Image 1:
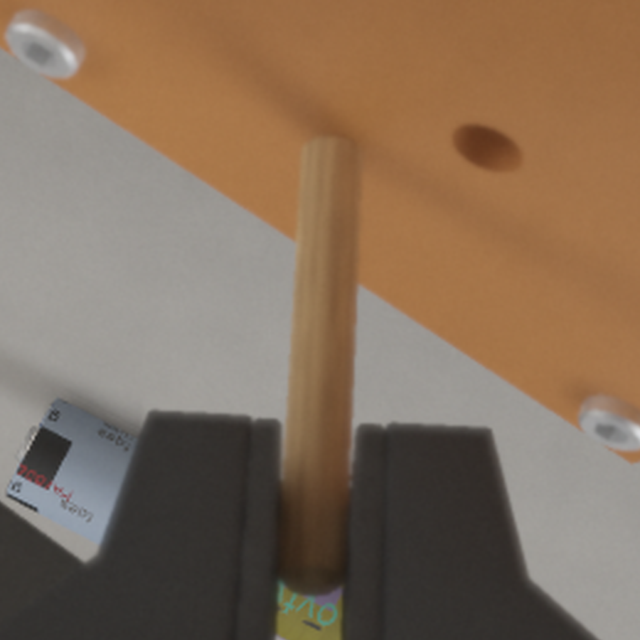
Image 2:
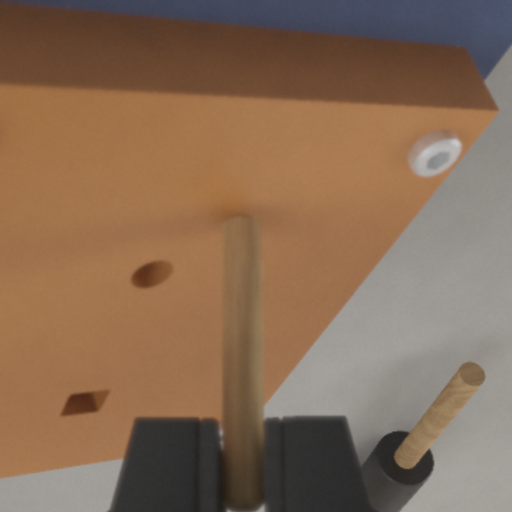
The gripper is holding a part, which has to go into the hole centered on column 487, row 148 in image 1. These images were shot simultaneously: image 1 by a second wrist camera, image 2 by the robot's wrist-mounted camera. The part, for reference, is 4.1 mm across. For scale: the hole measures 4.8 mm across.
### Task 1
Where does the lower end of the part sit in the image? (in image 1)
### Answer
[332, 145]

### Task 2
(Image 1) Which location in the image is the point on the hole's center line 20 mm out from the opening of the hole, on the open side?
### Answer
[364, 412]

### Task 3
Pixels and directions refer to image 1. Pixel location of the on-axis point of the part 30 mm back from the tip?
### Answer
[311, 569]

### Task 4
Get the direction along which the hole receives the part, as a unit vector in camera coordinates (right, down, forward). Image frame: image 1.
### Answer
[0.41, -0.82, 0.40]

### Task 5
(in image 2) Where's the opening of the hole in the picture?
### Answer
[152, 274]

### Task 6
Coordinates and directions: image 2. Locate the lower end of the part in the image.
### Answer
[241, 221]

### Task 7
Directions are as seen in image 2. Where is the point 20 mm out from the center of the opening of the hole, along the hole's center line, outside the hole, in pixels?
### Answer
[218, 436]

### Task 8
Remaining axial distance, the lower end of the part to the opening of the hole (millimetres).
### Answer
0.7 mm

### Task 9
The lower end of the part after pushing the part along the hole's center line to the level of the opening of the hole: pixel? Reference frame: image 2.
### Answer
[239, 216]

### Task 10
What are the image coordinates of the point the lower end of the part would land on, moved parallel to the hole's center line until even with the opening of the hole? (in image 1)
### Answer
[336, 137]

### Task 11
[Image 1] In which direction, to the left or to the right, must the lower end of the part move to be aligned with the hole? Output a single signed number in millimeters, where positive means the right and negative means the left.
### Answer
9.1

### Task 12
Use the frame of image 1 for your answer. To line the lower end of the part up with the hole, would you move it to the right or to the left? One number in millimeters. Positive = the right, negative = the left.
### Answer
9.1

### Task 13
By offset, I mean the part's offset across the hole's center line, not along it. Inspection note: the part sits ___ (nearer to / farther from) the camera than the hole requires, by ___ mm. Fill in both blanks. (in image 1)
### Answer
Farther from, 6.9 mm

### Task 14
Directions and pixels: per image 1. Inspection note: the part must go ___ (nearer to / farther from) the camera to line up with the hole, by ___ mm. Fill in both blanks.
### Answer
Nearer to, 6.9 mm

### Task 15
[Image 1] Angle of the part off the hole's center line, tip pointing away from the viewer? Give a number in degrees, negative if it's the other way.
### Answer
5

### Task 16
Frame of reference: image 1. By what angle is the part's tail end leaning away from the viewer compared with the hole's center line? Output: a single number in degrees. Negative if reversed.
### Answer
-5

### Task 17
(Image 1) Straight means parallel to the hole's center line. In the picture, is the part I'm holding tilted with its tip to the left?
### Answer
Yes

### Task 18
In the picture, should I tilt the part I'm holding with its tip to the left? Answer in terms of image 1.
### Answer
No

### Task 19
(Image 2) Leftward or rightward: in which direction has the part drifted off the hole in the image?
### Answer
Rightward

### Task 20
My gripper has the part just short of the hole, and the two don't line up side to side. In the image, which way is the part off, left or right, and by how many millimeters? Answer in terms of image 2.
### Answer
Right, 10.9 mm
